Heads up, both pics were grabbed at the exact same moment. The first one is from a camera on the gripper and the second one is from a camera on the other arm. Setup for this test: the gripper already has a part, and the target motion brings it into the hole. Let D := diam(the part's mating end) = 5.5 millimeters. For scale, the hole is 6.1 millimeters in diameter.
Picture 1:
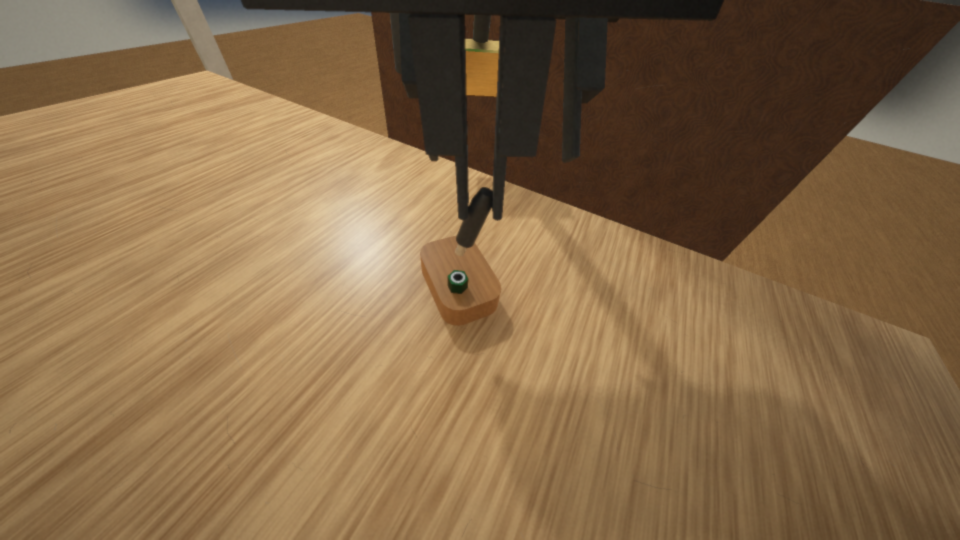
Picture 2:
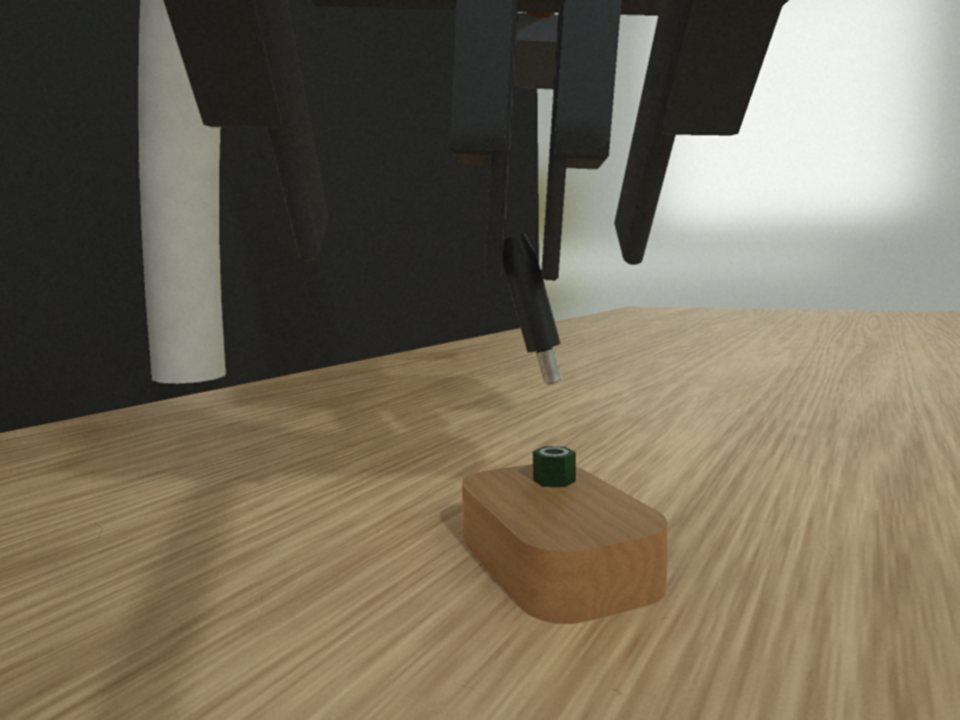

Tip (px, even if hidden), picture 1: (459,253)
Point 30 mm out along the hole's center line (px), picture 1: (459,242)
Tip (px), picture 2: (553,382)
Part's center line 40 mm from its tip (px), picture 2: (518,253)
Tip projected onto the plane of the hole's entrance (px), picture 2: (554,451)
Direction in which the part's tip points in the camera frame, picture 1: [-0.34, 0.61, 0.71]
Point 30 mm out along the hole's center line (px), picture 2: (553,354)
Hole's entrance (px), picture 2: (554,451)
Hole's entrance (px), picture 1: (458,277)
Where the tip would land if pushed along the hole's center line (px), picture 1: (458,277)
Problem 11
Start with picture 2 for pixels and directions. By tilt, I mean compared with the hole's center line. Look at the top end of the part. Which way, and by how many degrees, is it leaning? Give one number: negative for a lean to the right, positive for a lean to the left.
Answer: +14.7°
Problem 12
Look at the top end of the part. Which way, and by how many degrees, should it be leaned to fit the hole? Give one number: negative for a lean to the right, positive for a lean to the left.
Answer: -14.7°
